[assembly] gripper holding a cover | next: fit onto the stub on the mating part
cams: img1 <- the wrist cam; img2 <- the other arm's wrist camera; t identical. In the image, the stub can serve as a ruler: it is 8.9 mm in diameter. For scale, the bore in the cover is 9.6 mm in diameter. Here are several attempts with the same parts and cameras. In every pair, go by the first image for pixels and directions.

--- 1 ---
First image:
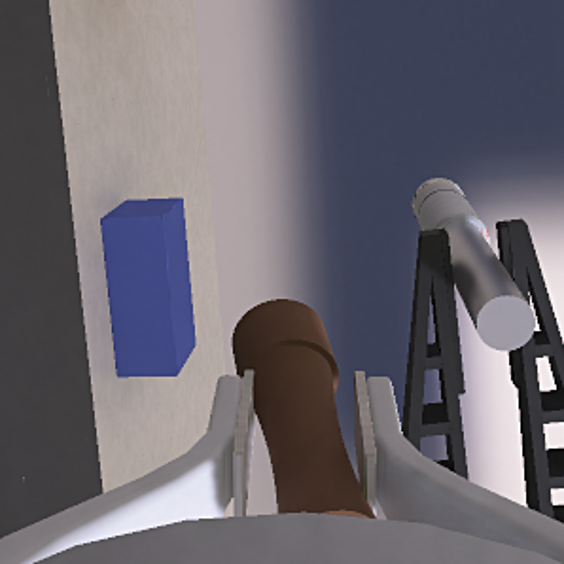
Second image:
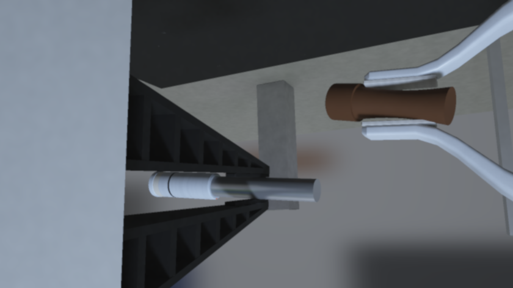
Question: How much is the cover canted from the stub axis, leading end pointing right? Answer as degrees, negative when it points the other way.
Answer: -6
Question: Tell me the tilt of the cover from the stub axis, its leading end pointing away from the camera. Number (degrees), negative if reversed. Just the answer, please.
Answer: -15
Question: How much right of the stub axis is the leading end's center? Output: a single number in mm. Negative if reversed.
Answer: -34
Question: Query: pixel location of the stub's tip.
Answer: (506, 323)
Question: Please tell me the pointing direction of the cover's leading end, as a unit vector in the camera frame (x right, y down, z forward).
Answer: [-0.12, -0.43, 0.90]

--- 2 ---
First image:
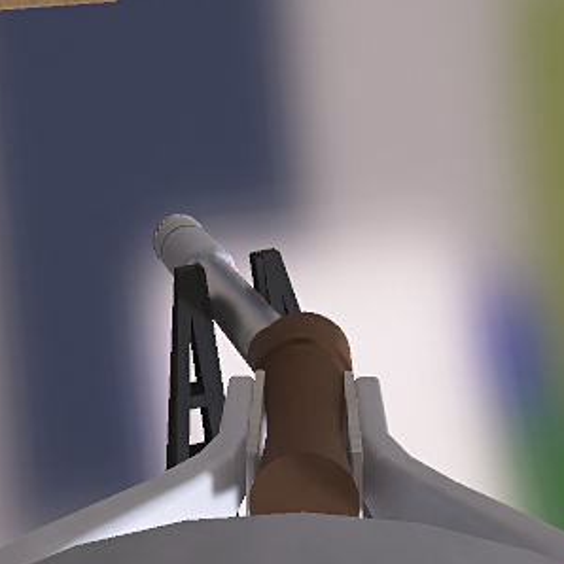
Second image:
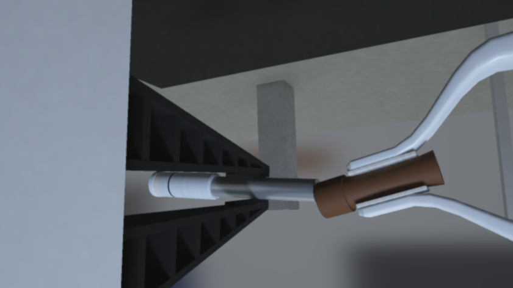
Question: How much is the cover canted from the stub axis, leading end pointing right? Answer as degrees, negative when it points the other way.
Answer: +18
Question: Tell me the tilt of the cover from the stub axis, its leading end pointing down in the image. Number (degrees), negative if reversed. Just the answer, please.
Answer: -3
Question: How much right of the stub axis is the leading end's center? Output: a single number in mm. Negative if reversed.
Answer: +4
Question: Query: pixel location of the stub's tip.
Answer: (275, 352)
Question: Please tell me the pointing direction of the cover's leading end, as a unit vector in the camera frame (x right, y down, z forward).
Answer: [0.05, -0.22, 0.97]

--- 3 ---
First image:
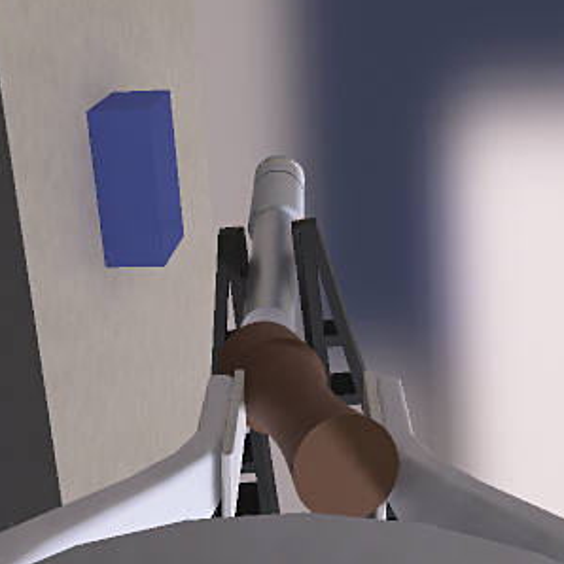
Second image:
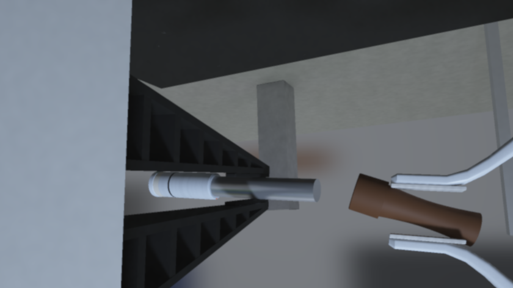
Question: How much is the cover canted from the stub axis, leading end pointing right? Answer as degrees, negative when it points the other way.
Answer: -14
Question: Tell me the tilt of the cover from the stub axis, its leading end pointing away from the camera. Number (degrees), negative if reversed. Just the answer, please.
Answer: +15
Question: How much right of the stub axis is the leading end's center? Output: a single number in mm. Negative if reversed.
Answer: -1
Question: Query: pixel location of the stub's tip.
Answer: (268, 331)
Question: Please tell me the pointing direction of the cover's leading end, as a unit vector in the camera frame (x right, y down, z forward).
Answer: [-0.21, -0.10, 0.97]

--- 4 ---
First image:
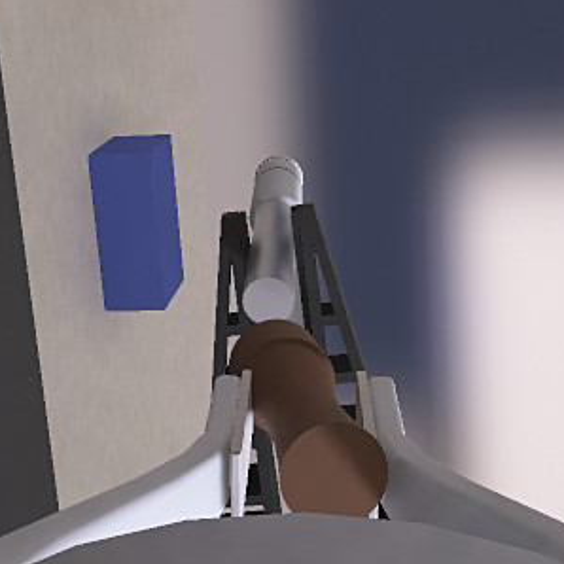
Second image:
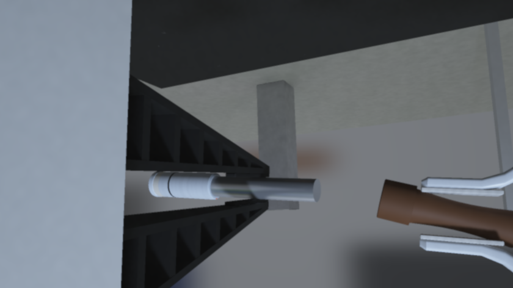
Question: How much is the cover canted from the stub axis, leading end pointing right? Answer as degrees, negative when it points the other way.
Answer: -10
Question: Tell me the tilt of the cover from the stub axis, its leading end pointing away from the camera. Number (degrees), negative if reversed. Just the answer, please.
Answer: +10
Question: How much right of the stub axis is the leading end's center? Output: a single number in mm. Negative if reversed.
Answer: +2
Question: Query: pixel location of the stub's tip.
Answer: (268, 301)
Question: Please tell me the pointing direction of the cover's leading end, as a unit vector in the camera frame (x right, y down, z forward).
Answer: [-0.13, -0.12, 0.98]
